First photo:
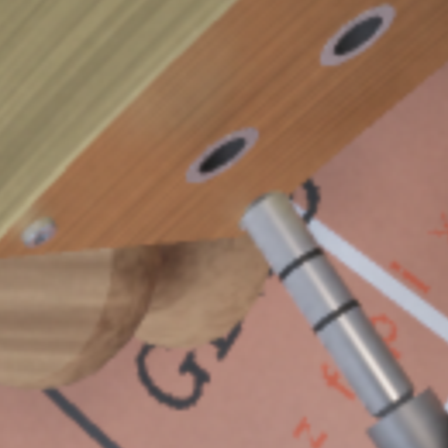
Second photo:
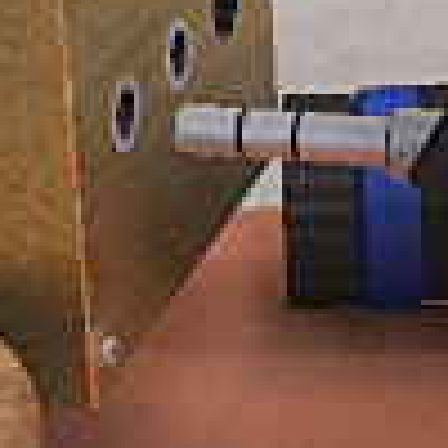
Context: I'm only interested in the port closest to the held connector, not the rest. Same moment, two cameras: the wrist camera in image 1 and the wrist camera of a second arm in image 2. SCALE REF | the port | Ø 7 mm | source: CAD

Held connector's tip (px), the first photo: x=259, y=201
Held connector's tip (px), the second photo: x=177, y=127
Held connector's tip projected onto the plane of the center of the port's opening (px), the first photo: x=227, y=156
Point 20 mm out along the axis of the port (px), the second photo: x=271, y=122
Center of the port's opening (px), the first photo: x=222, y=155
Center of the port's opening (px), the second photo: x=125, y=113
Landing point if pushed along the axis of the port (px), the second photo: x=126, y=124
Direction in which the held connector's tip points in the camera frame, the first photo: [-0.56, -0.82, 0.10]

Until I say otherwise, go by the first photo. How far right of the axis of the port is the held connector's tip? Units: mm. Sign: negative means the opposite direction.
+0.5
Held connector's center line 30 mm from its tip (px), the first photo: x=397, y=408
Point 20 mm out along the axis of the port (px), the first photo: x=315, y=287
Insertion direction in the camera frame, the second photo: [-0.96, -0.05, 0.26]

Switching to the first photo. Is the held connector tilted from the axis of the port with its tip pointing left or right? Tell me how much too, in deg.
Right, 1.7 degrees
